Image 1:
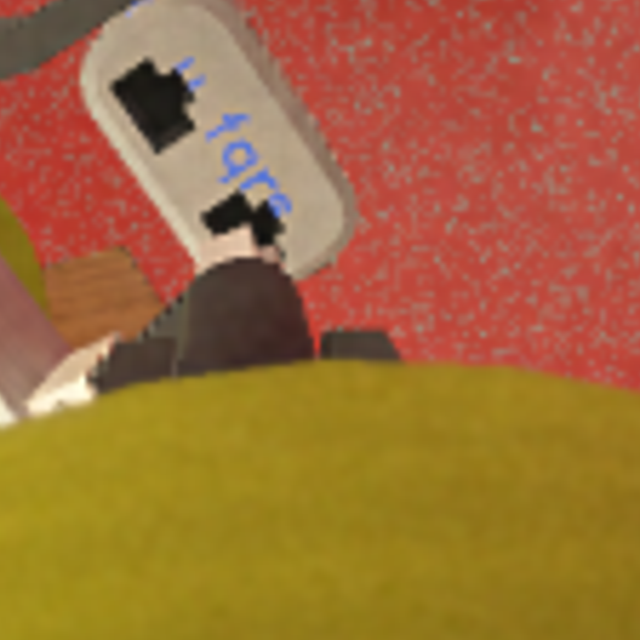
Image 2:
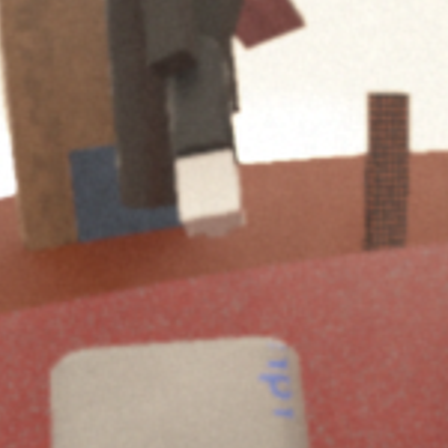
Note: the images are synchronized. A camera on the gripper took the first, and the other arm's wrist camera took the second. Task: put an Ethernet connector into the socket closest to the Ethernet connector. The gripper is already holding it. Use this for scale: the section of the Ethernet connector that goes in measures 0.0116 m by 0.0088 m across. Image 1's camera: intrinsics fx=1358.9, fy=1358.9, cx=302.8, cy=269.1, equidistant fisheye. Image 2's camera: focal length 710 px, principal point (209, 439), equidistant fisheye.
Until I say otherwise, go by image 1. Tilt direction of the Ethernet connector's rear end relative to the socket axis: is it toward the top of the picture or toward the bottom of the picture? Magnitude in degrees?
0 degrees
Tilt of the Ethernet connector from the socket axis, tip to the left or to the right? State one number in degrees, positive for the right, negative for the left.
0
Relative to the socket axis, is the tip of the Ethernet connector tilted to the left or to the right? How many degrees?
0 degrees
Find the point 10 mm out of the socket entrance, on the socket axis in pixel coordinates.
(245, 255)
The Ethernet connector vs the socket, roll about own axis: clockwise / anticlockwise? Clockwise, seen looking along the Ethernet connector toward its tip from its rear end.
clockwise
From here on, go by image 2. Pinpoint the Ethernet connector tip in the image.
(213, 223)
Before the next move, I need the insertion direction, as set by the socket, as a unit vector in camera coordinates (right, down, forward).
[0.09, 0.97, -0.24]
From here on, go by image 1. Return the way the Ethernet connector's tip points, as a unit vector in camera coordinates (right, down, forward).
[-0.08, -0.28, 0.96]
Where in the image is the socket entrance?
(243, 236)
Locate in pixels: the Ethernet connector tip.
(239, 277)
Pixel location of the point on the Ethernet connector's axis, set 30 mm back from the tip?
(248, 360)
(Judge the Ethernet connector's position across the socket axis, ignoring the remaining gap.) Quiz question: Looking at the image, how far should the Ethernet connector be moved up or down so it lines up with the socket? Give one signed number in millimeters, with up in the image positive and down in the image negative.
-1.9 mm
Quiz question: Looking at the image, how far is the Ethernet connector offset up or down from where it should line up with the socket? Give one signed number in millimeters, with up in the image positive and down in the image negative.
+1.9 mm
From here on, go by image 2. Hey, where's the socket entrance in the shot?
(239, 349)
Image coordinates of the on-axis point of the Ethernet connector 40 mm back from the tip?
(197, 77)
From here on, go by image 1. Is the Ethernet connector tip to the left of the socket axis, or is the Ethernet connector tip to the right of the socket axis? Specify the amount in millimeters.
left, 1.5 mm
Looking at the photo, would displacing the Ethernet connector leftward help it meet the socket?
No
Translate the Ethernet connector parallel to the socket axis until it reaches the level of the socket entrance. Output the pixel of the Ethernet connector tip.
(232, 223)
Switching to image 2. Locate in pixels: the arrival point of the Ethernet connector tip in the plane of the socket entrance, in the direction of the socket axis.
(226, 350)
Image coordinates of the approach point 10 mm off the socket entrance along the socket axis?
(233, 300)
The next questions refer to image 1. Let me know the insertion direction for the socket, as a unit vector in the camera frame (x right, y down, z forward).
[-0.08, -0.27, 0.96]
